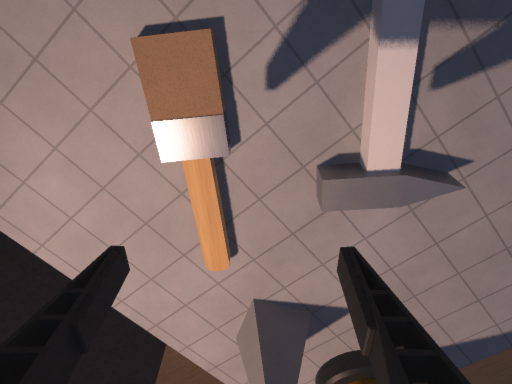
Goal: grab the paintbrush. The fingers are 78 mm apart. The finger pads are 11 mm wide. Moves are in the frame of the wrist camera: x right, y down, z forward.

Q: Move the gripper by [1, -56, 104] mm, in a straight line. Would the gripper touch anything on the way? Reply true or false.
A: true
